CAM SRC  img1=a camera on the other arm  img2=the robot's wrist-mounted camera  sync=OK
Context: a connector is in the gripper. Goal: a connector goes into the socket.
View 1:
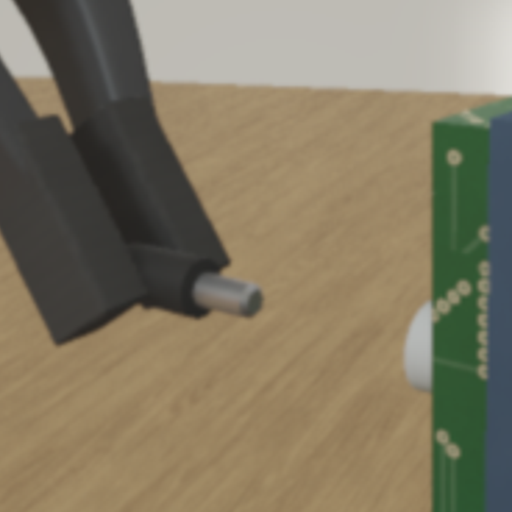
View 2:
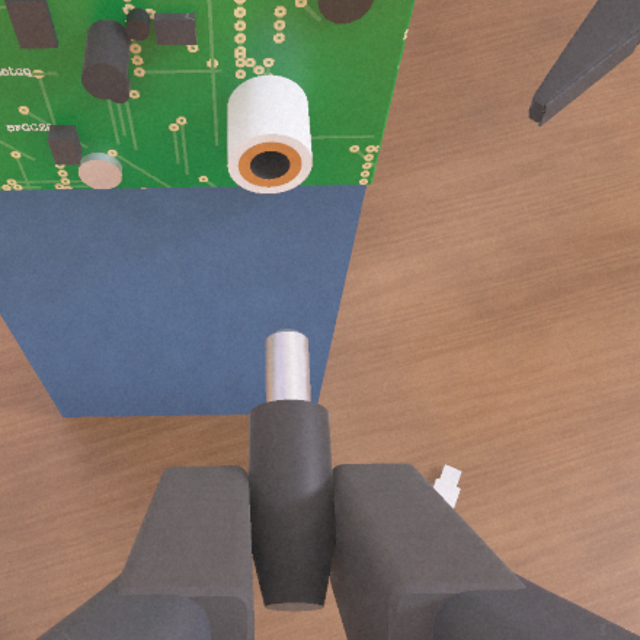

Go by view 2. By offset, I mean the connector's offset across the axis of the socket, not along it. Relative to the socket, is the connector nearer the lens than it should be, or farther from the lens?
Nearer
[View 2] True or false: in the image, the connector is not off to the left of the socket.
True
